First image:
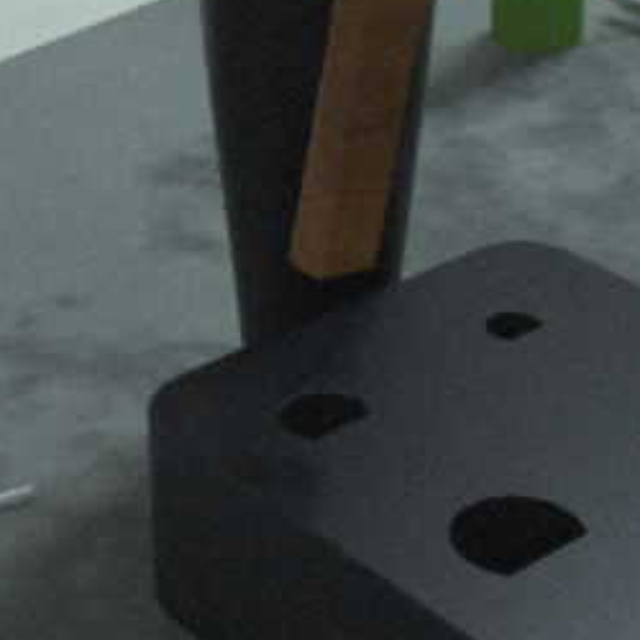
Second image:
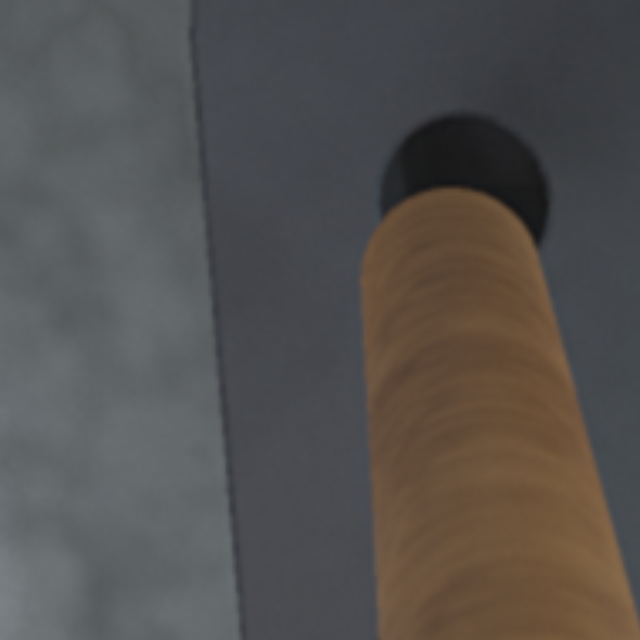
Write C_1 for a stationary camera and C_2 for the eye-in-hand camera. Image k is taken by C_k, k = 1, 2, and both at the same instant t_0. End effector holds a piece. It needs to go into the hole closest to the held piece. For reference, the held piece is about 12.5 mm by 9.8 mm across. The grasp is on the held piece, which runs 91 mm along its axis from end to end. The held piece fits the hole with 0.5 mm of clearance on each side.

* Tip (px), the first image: (332, 262)
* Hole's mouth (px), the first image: (323, 413)
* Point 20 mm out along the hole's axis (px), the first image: (324, 297)
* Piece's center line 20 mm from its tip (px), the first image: (355, 137)
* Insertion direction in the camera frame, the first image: [0.01, 0.92, 0.40]
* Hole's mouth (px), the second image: (463, 207)
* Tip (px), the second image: (451, 281)
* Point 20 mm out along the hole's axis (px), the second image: (437, 264)
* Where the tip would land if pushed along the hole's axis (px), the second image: (482, 207)
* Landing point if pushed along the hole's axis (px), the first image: (331, 410)

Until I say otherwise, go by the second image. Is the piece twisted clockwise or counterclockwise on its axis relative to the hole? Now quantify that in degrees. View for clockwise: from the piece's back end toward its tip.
Clockwise, 2°

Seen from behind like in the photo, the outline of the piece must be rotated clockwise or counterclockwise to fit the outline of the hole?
counterclockwise

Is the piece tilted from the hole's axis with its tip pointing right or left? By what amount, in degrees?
Left, 8°

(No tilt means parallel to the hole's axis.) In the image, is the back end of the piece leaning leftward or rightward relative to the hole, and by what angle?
Rightward, 8°

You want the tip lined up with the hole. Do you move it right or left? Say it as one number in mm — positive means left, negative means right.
1.5

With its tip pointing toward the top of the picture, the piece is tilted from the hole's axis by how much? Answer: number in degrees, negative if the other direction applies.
4

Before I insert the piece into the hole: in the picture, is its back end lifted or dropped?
Dropped

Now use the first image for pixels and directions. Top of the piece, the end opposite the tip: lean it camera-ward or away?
Camera-ward

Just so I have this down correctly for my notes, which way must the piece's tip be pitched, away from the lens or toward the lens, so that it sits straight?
Away
